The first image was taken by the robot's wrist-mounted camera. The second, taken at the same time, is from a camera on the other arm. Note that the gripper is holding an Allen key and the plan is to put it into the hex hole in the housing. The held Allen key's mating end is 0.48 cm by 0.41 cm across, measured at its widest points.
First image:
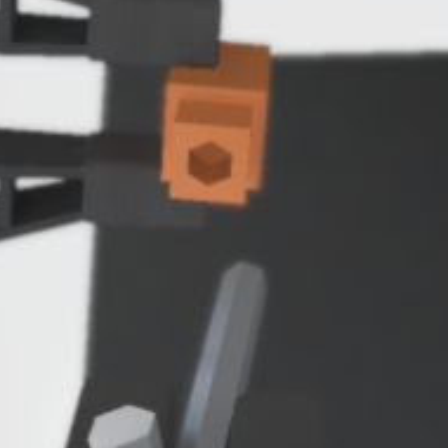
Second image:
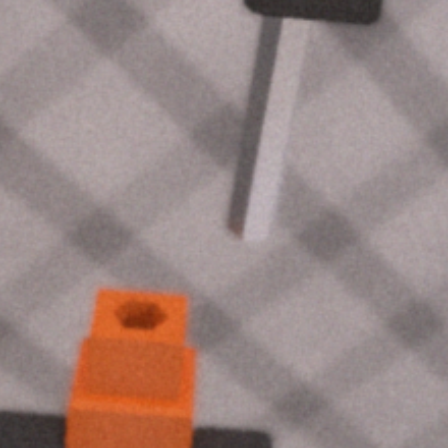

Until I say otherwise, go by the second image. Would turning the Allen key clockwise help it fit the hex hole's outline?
Yes.
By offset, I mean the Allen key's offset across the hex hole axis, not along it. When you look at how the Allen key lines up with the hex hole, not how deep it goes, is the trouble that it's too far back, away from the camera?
Yes
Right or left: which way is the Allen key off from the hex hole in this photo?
It's off to the right.
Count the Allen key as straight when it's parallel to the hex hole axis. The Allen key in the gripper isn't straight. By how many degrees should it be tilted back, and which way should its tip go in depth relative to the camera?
4°, tip toward the camera
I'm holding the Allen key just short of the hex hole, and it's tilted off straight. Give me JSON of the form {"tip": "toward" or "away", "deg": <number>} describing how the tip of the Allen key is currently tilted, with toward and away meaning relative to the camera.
{"tip": "away", "deg": 4}
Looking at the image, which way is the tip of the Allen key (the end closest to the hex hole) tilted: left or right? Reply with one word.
left
